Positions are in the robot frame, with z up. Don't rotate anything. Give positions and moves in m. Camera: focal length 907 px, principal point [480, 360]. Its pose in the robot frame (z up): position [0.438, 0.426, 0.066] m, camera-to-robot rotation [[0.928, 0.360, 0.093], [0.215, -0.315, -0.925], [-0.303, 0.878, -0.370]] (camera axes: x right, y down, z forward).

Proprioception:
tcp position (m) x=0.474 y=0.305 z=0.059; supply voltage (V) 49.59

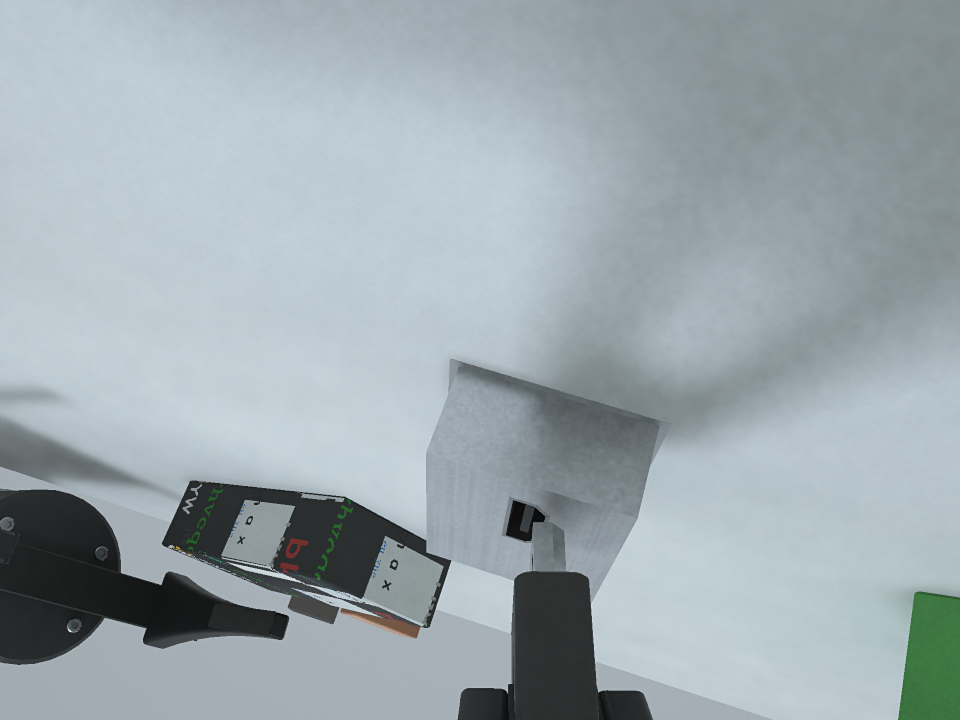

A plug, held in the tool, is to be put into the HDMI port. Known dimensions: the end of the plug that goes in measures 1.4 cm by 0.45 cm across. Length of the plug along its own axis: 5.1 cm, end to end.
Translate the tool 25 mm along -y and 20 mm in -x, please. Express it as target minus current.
x=-0.020 y=-0.025 z=0.000
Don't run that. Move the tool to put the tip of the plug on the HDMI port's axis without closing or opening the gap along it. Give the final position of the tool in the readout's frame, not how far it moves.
x=0.470 y=0.303 z=0.059
